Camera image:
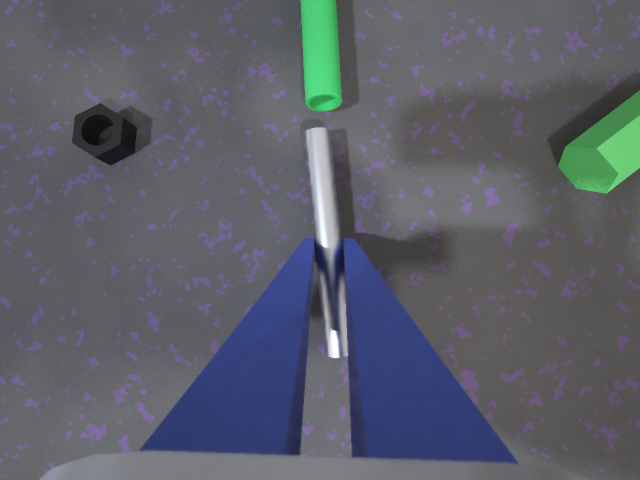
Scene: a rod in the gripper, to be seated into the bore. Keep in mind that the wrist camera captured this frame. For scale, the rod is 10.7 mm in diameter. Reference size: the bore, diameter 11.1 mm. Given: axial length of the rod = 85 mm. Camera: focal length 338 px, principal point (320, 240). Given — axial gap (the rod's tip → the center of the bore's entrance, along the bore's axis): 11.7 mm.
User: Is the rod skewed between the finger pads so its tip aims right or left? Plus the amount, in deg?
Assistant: left, 7 degrees
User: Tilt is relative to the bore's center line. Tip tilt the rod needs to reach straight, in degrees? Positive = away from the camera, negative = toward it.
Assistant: +2°
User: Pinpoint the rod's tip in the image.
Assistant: (316, 133)
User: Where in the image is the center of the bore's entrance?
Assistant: (323, 103)
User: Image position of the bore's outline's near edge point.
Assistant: (323, 95)
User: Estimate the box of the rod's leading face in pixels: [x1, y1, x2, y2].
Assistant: [303, 127, 330, 138]
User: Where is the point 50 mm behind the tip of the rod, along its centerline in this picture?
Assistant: (330, 260)
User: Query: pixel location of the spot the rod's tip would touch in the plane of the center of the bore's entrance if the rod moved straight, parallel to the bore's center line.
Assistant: (315, 104)
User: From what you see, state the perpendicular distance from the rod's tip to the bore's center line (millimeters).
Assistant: 3 mm
